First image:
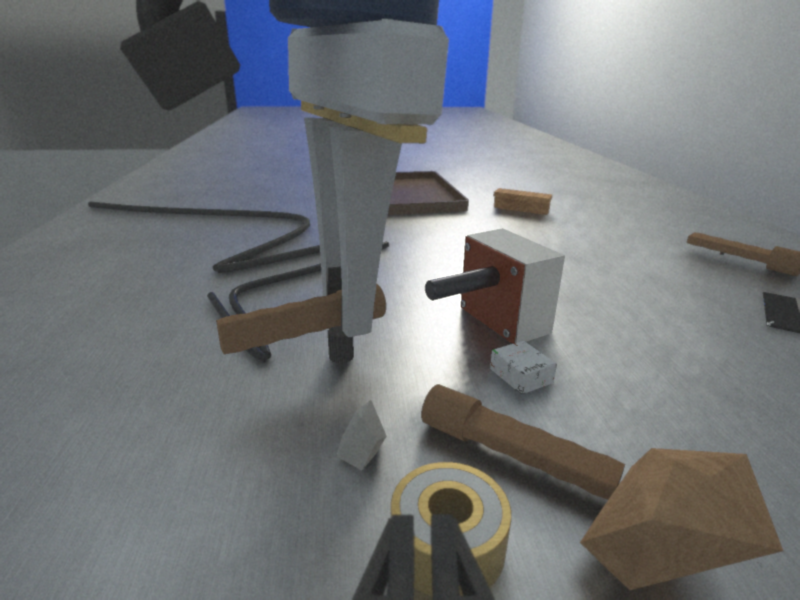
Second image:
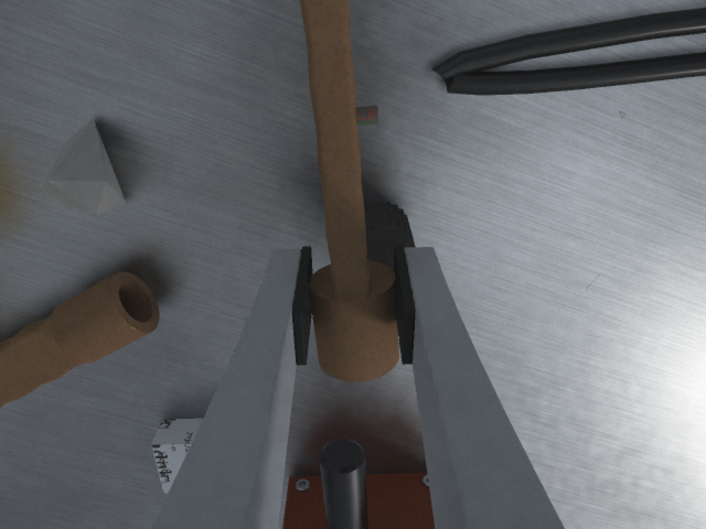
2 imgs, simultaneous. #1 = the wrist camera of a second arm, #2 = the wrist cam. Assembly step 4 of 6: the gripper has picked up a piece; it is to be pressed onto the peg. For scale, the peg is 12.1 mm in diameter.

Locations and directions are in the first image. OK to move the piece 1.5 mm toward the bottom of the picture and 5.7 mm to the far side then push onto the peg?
No. That move goes the wrong way. Move the piece 1.5 mm toward the bottom of the picture and 5.7 mm to the near side. Then slide it straight on.
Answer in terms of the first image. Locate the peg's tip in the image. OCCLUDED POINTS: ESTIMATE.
[429, 290]
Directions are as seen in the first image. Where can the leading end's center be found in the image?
[378, 299]
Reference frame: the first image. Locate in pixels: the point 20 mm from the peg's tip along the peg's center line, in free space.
[398, 298]
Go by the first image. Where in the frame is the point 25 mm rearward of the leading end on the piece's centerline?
[336, 309]
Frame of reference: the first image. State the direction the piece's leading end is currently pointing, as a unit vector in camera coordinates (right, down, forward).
[0.86, -0.21, 0.47]
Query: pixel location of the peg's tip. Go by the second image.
[342, 452]
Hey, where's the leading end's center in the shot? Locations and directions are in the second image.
[358, 357]
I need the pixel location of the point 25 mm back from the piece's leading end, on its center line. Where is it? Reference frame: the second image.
[350, 264]
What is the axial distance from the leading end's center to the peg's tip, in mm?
29.3
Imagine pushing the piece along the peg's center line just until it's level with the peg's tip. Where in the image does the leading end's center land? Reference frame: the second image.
[363, 448]
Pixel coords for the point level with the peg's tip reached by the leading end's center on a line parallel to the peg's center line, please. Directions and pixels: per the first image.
[423, 289]
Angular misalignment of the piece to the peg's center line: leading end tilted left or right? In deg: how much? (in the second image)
2 degrees right
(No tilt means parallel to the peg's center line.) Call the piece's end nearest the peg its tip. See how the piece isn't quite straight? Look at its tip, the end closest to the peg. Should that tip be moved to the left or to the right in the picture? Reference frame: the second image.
Left
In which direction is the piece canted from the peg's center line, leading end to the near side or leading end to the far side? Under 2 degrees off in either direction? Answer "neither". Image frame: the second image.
neither
